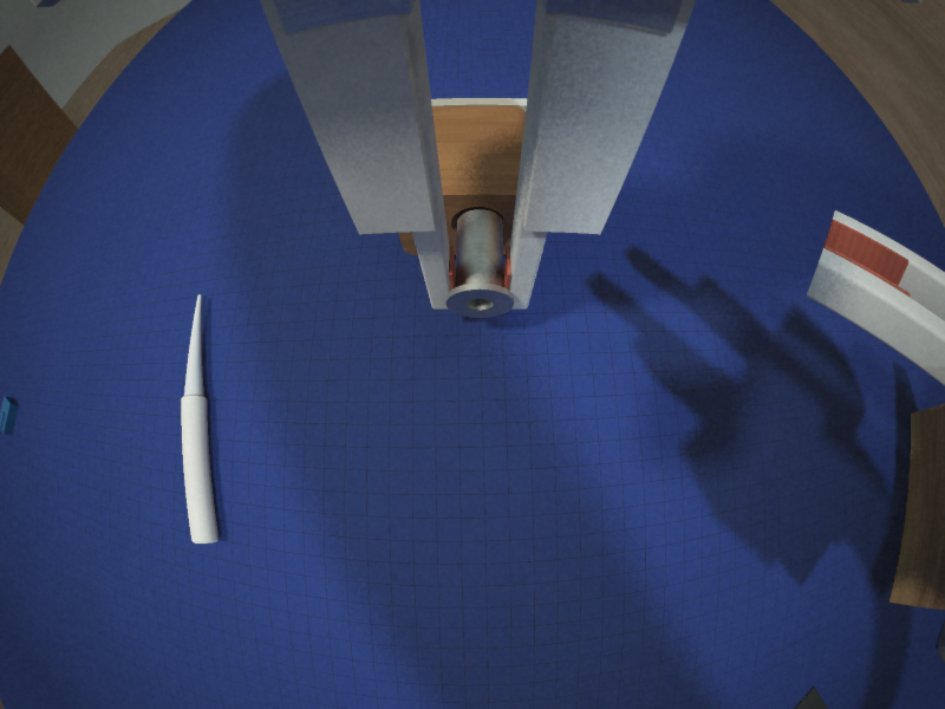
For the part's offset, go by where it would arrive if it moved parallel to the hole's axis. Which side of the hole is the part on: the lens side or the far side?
the lens side
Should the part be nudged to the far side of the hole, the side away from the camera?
Yes
